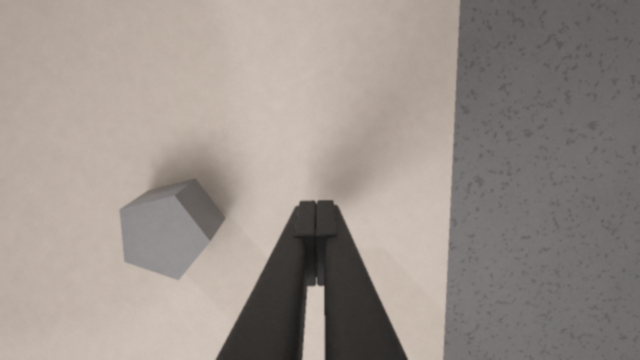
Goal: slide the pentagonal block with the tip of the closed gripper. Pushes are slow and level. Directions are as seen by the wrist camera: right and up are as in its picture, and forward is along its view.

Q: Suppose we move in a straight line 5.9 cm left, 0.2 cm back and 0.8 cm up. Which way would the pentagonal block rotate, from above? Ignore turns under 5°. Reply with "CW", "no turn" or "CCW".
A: CCW
